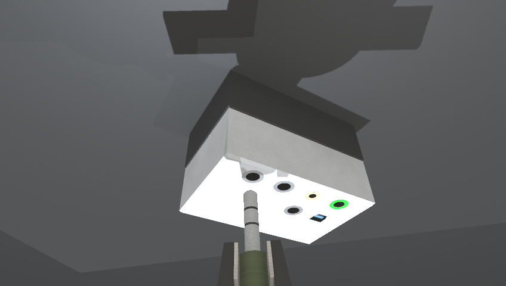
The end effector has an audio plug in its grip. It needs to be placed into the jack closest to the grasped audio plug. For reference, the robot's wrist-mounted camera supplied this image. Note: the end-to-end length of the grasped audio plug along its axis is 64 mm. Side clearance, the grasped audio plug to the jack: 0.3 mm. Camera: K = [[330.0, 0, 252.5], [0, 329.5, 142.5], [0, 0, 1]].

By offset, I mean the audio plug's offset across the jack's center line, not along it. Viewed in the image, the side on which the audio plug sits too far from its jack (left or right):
Left

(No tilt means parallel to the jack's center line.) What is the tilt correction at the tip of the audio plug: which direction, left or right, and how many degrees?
Right, 2°

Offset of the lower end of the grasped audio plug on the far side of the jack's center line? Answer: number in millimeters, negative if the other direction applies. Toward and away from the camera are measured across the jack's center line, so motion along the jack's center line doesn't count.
-2.8

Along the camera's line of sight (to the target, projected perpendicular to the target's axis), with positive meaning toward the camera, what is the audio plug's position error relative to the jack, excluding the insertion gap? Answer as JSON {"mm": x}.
{"mm": 2.8}
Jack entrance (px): (252, 176)
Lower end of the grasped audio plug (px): (250, 192)
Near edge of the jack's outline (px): (252, 172)
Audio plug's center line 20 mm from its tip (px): (251, 232)
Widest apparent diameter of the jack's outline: 14 px
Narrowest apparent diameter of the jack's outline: 8 px
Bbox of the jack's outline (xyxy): [245, 172, 259, 180]
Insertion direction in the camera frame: [-0.01, -0.76, 0.65]
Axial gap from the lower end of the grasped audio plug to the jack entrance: 10.9 mm
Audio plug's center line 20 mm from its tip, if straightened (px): (250, 233)
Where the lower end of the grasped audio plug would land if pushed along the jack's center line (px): (249, 173)
